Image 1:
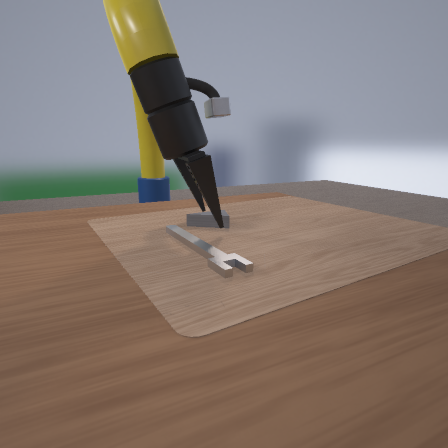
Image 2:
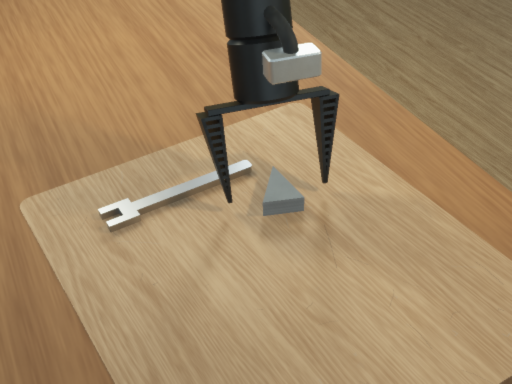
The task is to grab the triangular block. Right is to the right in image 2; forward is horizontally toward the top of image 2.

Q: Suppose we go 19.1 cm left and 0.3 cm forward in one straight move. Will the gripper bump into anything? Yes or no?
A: Yes
